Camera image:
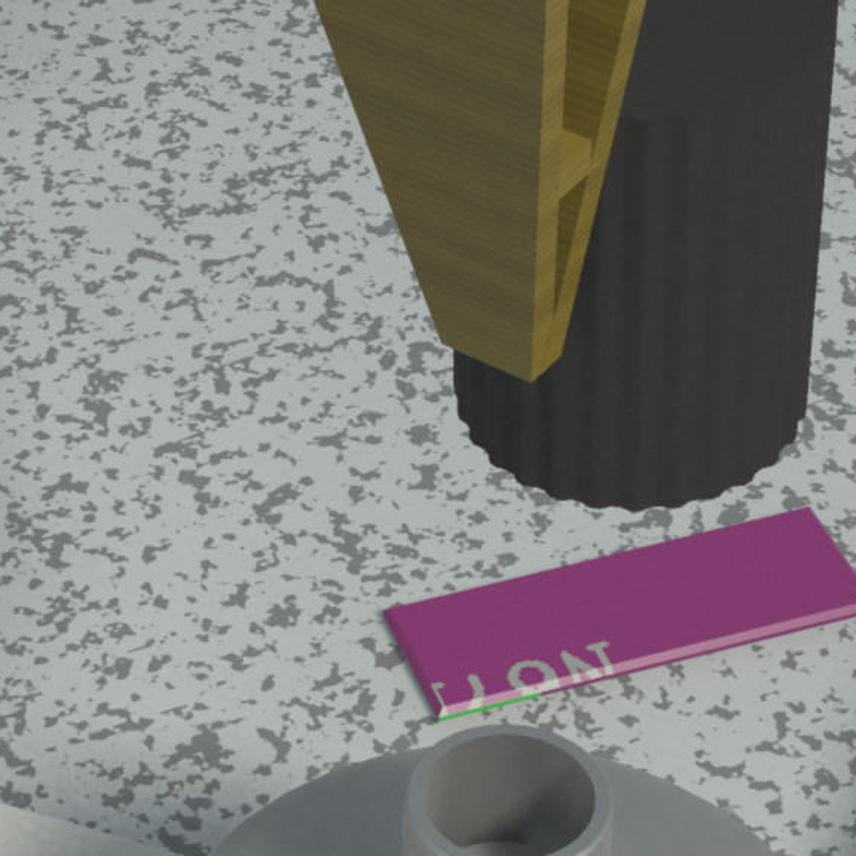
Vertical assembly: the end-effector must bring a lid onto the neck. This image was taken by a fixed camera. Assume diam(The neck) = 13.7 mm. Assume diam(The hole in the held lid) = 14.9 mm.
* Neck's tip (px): (508, 796)
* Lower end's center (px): (629, 388)
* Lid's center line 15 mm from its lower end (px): (635, 183)
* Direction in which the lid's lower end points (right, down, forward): [0.07, 0.73, 0.68]
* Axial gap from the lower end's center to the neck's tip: 37 mm
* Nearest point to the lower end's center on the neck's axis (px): (529, 349)
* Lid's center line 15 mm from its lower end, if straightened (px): (645, 174)
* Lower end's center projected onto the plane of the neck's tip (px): (597, 836)
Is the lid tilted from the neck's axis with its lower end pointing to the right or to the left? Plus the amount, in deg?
2° right
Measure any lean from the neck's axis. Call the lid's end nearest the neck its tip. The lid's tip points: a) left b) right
b
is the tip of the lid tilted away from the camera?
yes
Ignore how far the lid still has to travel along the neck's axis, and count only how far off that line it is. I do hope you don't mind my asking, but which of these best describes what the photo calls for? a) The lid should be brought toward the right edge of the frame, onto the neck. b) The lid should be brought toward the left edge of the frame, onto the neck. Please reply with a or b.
b
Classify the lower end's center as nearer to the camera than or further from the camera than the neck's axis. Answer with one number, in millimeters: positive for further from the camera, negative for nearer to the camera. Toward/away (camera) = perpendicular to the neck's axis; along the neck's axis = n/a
-3
